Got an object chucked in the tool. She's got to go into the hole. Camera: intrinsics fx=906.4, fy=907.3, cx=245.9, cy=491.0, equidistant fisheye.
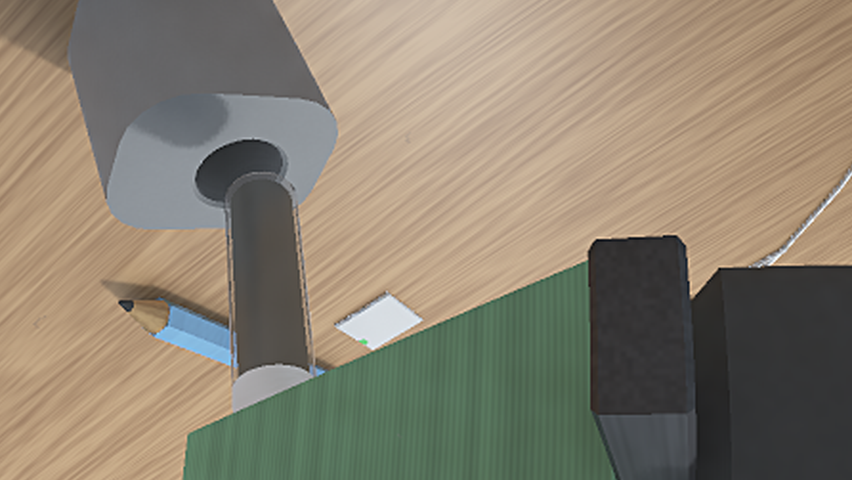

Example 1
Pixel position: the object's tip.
(260, 195)
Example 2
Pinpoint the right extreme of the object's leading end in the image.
(292, 188)
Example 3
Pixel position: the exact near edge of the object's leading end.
(252, 172)
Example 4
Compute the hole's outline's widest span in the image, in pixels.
91
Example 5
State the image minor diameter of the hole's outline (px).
58
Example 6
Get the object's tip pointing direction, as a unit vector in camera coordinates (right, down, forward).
[-0.04, -0.89, 0.46]
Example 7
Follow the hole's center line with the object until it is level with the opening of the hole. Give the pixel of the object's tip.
(241, 149)
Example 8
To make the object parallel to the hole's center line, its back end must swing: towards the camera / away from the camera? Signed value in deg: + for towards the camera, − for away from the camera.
-8.3
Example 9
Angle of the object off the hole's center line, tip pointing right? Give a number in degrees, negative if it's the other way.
12.0
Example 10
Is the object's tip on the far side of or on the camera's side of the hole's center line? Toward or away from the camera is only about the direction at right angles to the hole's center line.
Camera's side
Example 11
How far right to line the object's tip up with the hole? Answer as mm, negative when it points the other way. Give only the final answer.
-1.7
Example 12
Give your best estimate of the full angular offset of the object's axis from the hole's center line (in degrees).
14.6
